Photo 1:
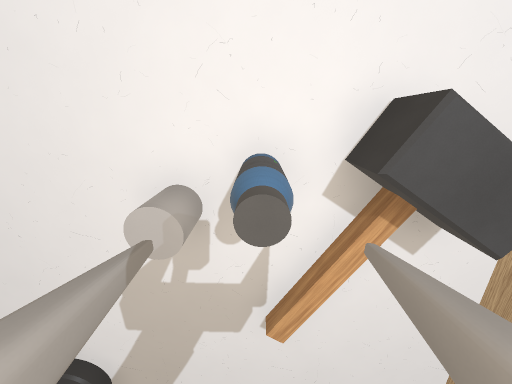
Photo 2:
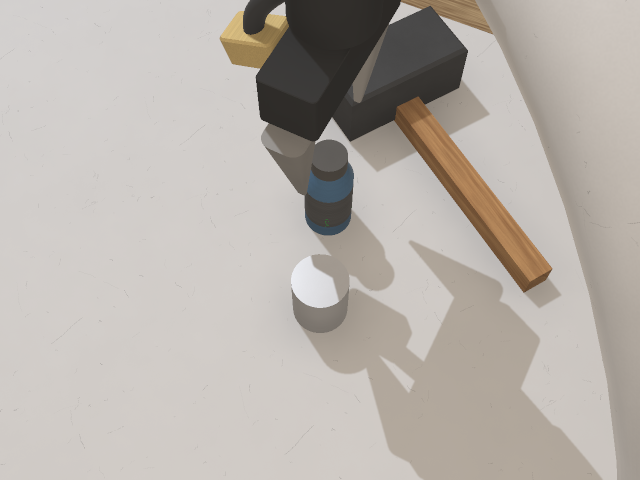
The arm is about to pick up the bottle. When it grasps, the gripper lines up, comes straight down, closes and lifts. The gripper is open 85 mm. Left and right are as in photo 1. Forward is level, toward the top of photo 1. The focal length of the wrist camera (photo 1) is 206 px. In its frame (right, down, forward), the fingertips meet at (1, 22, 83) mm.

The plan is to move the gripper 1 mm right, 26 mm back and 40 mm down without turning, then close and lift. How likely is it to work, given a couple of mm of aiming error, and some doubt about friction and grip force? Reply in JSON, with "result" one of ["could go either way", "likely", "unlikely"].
{"result": "unlikely"}

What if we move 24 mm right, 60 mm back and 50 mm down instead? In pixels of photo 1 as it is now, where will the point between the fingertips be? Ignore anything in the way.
(291, 278)

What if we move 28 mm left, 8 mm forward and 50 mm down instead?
(213, 188)
